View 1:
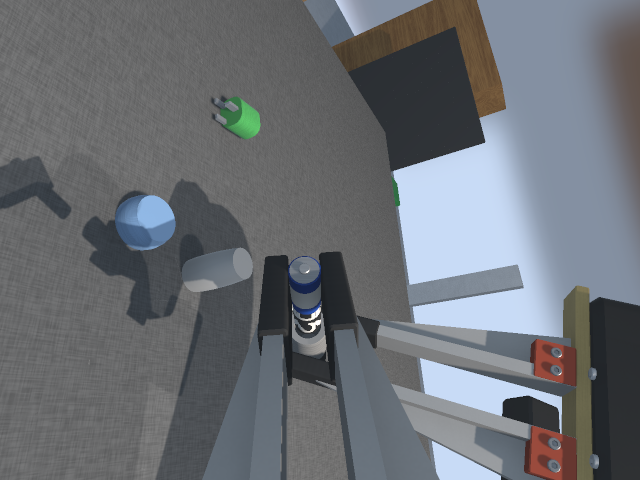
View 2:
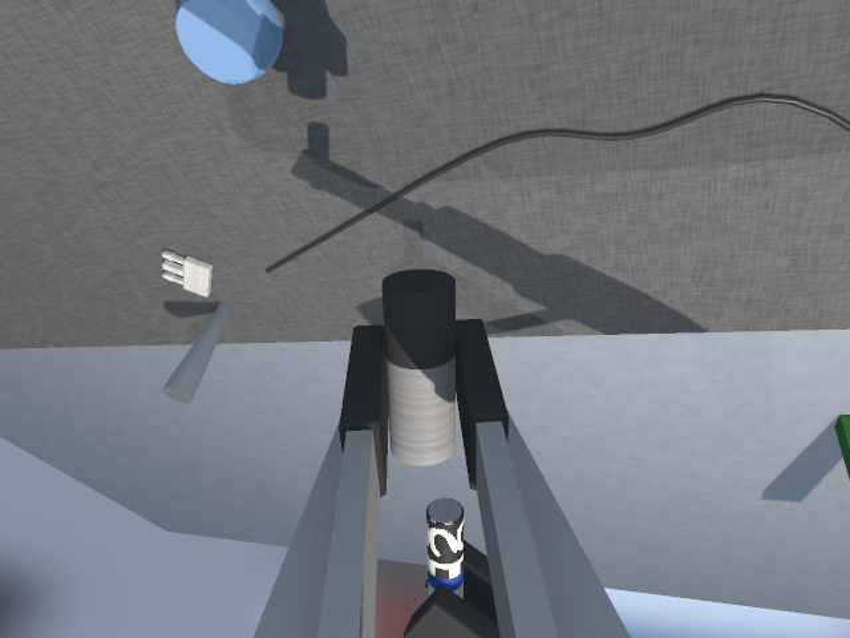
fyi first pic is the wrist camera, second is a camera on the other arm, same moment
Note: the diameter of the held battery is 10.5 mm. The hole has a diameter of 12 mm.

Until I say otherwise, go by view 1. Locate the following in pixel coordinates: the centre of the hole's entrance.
[307, 325]
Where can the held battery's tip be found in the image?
[307, 321]
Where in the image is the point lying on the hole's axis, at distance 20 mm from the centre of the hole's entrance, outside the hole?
[306, 307]
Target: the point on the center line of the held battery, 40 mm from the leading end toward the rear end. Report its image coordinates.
[304, 275]
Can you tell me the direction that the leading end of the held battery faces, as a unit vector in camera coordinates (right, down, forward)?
[-0.01, 0.55, 0.83]
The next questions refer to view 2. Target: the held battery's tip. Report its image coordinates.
[445, 510]
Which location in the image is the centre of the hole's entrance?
[423, 445]
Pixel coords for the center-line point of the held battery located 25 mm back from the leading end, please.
[445, 576]
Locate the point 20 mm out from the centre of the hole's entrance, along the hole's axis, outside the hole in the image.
[424, 504]
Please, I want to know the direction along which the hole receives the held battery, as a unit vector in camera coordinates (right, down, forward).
[-0.01, -0.93, -0.37]
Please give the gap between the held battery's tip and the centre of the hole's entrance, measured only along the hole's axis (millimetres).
20.2 mm
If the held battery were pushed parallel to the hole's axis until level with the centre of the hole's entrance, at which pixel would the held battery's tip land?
[444, 449]
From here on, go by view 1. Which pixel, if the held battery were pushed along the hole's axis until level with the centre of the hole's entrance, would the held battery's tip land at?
[308, 338]
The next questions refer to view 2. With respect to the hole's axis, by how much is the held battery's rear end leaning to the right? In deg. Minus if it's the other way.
0
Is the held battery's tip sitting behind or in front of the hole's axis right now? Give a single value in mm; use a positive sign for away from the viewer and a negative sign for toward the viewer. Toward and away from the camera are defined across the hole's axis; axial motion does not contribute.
-2.2
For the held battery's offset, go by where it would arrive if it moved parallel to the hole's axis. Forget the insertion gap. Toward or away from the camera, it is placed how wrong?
Too much toward the camera
